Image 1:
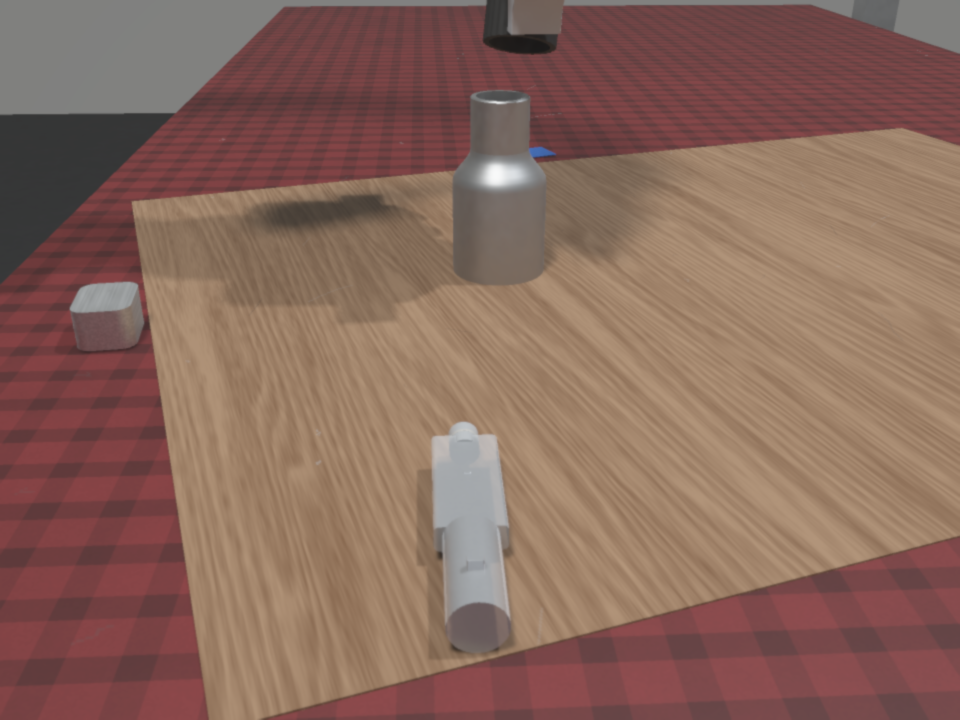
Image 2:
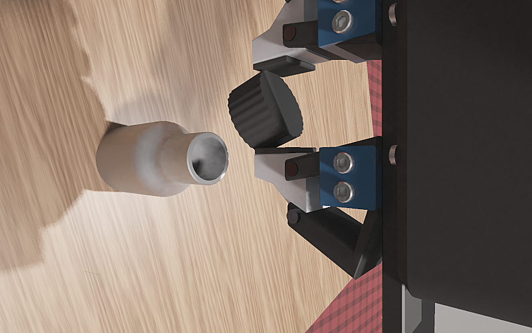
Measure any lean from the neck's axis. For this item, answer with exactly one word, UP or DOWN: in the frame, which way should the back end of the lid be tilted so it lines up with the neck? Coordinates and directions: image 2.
DOWN
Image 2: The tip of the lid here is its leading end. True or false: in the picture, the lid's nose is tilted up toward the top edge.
False
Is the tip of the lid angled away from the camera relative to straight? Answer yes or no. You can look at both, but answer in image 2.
no
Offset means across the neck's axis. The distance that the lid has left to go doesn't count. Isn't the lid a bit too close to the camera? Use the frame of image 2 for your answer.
No
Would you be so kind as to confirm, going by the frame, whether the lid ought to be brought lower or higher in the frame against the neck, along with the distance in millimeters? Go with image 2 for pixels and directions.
Lower, 13.7 mm
